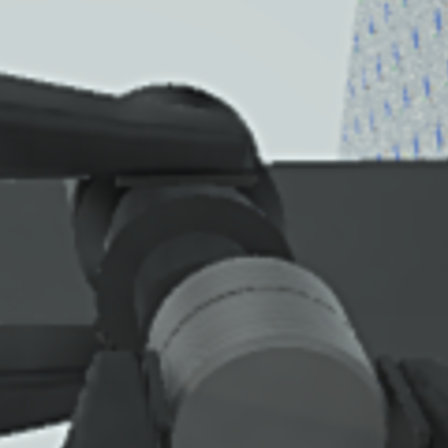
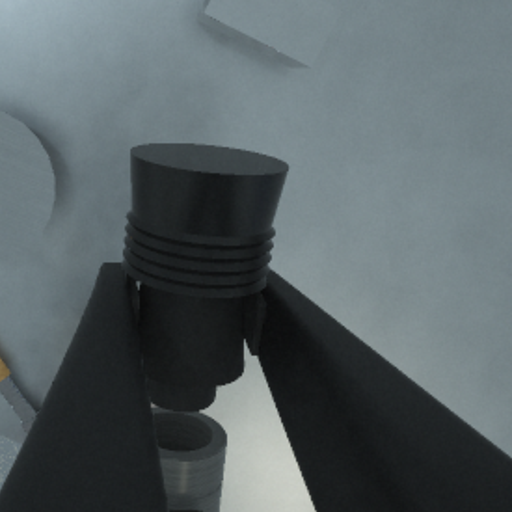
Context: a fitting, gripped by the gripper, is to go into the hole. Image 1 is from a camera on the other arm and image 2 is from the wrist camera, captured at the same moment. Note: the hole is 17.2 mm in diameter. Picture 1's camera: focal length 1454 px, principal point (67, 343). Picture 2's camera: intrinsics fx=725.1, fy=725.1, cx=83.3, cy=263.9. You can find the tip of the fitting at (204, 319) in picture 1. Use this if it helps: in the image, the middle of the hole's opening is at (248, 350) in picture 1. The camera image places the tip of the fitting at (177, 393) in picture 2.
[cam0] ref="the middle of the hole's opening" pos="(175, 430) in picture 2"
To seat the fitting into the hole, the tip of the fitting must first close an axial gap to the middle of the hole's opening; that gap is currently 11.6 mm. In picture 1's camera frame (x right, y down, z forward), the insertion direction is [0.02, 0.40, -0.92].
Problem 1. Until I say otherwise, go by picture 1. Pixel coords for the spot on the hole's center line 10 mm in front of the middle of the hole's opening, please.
(237, 317)
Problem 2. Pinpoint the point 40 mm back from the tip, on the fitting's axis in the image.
(172, 207)
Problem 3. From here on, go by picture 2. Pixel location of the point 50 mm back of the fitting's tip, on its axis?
(206, 170)
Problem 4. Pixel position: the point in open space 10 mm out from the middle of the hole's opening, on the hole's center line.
(178, 391)
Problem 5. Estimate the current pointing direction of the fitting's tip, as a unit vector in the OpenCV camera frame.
[-0.07, 0.94, 0.33]
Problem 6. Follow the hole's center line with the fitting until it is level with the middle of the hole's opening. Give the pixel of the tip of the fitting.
(173, 439)
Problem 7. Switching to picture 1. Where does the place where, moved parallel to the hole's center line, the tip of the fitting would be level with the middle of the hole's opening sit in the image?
(214, 356)
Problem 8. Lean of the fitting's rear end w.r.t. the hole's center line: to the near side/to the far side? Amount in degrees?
Near side, 2 deg
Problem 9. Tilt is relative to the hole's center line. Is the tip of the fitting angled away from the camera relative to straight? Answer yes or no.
yes
